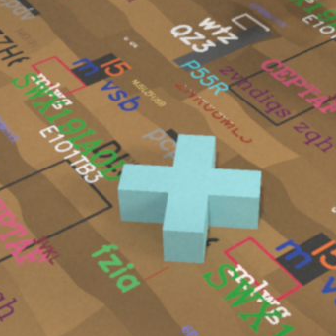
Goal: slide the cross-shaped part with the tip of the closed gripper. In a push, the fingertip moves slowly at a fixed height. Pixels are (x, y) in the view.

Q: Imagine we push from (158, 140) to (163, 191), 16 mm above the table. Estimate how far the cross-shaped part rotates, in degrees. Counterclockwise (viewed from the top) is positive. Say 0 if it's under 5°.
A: 15
